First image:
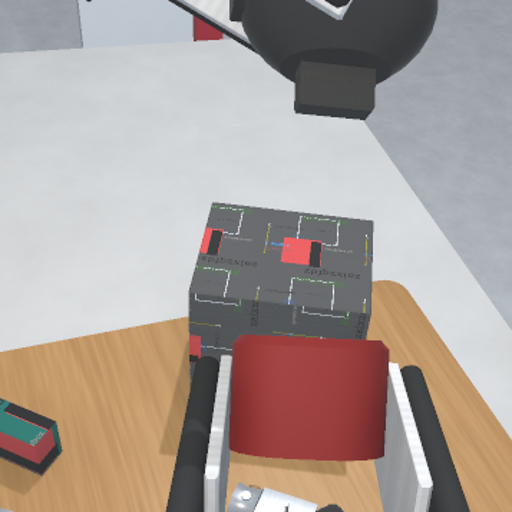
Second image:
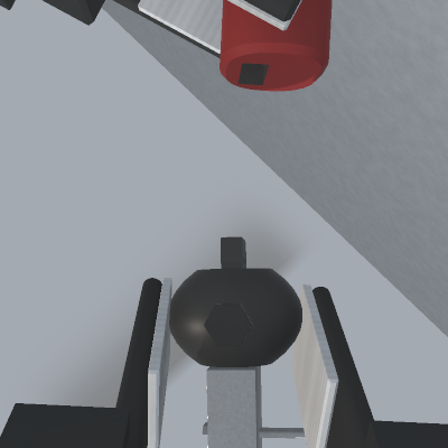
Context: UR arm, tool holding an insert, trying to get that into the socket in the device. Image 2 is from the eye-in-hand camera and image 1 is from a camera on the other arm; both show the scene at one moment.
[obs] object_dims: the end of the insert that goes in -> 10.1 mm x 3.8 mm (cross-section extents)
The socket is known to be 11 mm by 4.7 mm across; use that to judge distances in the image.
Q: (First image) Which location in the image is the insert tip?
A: [333, 112]

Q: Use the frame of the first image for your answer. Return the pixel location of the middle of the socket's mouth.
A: [320, 337]

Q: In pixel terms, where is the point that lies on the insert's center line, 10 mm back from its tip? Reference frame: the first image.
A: [336, 37]

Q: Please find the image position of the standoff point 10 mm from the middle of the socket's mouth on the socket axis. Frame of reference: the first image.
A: [324, 264]

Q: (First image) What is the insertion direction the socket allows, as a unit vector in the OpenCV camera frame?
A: [-0.04, 1.00, 0.06]

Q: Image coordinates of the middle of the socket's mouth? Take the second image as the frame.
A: [252, 74]

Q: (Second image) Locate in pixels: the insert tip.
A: [233, 239]

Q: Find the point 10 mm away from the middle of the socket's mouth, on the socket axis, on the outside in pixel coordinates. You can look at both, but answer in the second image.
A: [250, 129]

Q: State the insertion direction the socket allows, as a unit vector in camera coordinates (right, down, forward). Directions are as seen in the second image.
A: [0.05, -1.00, -0.02]

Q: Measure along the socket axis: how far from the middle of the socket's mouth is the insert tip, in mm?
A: 30.0 mm

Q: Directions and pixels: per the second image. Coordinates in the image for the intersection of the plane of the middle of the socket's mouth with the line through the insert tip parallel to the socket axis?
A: [242, 74]

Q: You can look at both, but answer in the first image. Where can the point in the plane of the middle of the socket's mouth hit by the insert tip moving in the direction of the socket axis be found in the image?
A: [322, 338]

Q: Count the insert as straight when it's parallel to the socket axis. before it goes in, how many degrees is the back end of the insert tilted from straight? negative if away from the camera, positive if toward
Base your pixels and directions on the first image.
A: -4.0°

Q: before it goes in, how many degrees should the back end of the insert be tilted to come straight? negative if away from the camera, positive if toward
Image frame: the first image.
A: +4.0°

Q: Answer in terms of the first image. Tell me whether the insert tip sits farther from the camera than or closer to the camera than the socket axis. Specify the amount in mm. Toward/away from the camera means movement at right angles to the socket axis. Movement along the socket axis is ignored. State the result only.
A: 1.9 mm closer

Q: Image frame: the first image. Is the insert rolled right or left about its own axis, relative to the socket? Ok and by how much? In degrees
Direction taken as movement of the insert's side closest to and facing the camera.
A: 8.2° right

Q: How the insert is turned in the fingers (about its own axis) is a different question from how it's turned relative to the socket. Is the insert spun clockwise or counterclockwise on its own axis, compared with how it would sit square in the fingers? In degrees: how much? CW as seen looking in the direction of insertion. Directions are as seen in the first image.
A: 8.2° counterclockwise

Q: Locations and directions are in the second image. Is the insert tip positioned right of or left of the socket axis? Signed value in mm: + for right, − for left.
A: -1.9

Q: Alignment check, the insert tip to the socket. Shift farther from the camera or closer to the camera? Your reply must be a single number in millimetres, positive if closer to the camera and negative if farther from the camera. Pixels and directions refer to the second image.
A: 0.1
